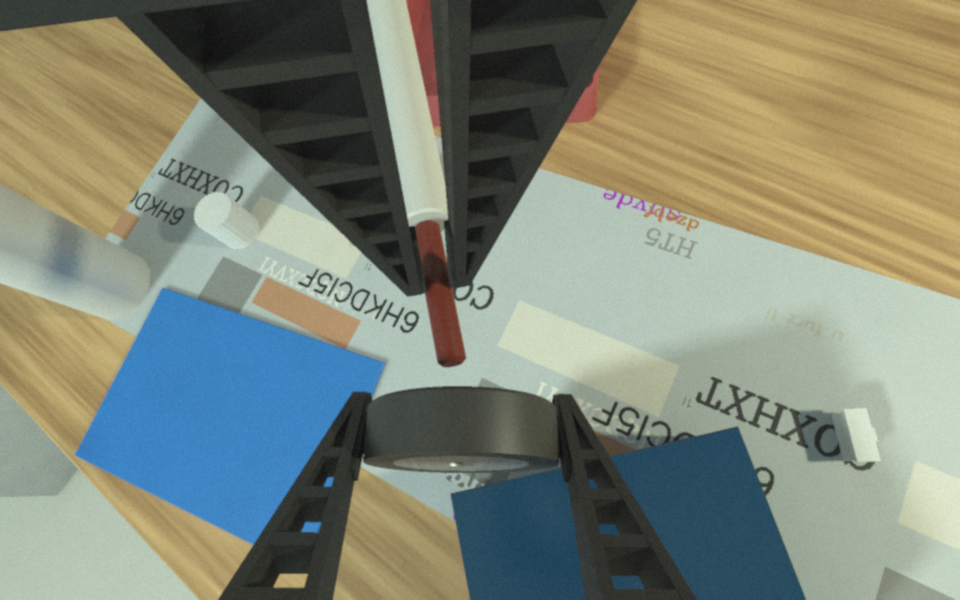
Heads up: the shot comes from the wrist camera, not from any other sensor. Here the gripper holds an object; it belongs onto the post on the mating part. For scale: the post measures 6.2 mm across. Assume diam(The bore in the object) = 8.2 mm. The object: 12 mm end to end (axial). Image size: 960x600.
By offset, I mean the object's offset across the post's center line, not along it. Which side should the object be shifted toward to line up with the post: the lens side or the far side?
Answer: the lens side

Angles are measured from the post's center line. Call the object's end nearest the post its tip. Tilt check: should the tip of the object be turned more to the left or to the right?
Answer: left

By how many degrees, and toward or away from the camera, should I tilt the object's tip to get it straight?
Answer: 3.1 degrees, toward the camera.

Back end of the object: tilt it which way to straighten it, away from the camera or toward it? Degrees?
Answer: Away from the camera, 3.1°
